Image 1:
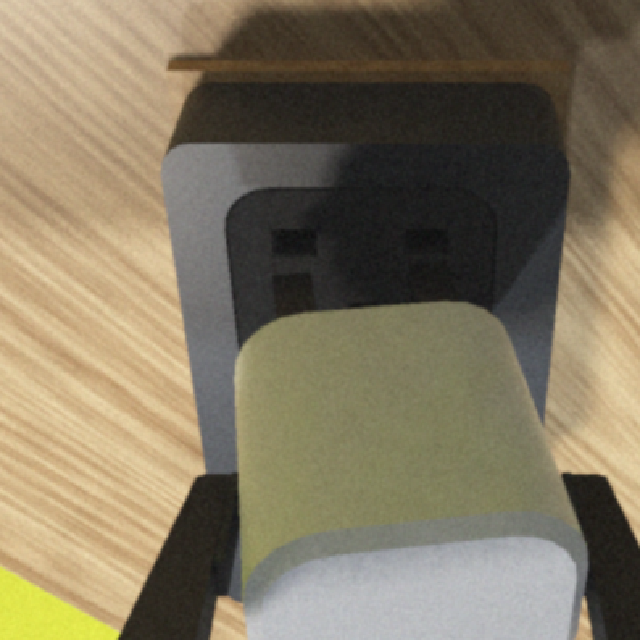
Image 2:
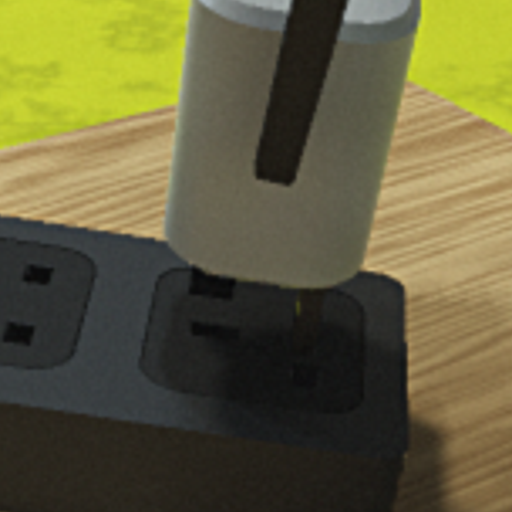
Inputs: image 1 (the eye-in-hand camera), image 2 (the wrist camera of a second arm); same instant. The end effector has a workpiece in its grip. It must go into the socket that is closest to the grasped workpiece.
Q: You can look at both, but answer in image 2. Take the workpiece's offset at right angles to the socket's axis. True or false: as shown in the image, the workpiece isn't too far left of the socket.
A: False
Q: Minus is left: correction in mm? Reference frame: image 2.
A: 1.8 mm
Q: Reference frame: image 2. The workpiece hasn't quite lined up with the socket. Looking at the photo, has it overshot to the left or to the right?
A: It has overshot to the left.
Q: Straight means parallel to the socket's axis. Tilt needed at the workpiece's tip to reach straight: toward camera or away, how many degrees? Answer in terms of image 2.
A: Toward, 8°
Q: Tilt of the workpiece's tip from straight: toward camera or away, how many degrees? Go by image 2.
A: Away, 8°
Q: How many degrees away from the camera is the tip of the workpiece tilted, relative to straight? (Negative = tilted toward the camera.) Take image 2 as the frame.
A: 8°
